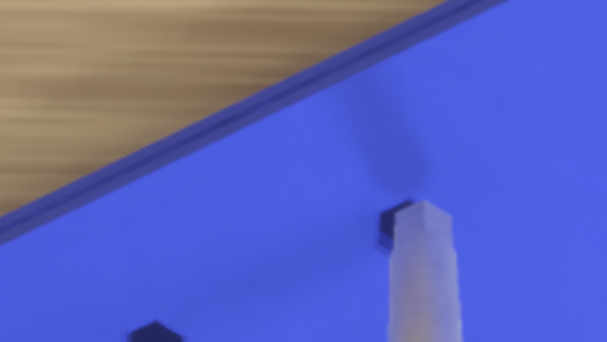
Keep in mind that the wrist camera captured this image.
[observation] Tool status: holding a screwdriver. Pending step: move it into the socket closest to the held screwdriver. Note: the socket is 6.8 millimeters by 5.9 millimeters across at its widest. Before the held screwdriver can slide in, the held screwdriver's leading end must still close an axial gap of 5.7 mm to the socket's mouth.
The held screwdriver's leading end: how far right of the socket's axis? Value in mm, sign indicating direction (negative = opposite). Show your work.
Tip at x=422, y=228, socket at x=406, y=231
Gap along the axis ≈ 5.7 mm
Pushed straight in, it lands at x=422, y=210
Its miss has a component of 15.5 px right
Scale that way ≈ 9.56 px/mm
Offset = 15.5 / 9.56 = 1.6 mm
Final answer: 1.6
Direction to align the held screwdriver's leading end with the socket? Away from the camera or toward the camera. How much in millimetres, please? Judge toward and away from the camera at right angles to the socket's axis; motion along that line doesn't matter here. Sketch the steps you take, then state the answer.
Tip at x=422, y=228, socket at x=406, y=231
Gap along the axis ≈ 5.7 mm
Pushed straight in, it lands at x=422, y=210
Its miss has a component of 20.7 px toward the camera
Scale that way ≈ 9.02 px/mm
Offset = 20.7 / 9.02 = 2.3 mm
Final answer: 2.3 mm away
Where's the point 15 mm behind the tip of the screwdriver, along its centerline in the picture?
x=423, y=279
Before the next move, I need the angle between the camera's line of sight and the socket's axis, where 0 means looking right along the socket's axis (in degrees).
19
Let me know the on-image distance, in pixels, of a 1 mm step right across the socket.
9.5
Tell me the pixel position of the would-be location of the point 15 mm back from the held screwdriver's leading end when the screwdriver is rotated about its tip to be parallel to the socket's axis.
x=423, y=279
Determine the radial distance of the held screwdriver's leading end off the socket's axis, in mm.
2.8
